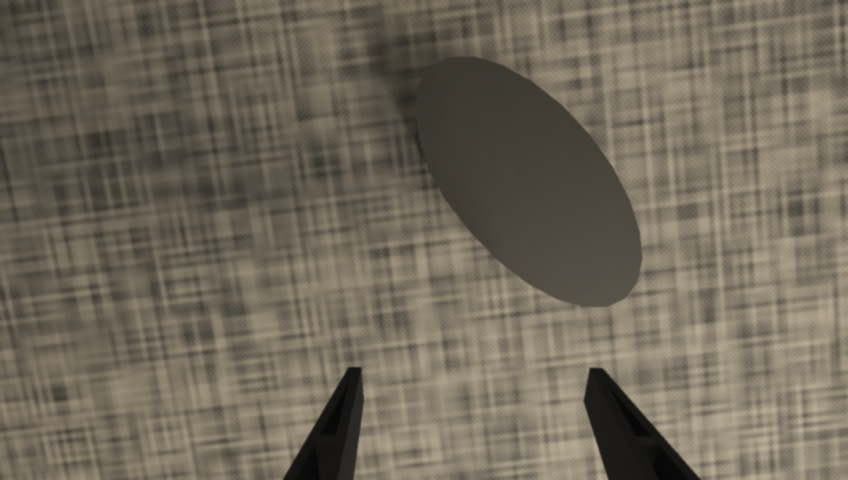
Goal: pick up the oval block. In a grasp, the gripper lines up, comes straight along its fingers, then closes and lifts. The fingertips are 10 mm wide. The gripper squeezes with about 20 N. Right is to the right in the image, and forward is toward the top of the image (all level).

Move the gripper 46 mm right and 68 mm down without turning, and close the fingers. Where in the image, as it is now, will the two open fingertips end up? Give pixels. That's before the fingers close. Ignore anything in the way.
(517, 309) and (657, 309)

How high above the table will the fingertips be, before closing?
18 mm

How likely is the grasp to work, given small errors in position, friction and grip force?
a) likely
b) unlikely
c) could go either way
b

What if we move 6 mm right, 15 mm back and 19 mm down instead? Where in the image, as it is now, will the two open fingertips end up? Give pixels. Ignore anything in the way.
(394, 408) and (583, 409)

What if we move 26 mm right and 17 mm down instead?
(474, 357) and (668, 357)

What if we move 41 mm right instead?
(550, 383) and (776, 384)
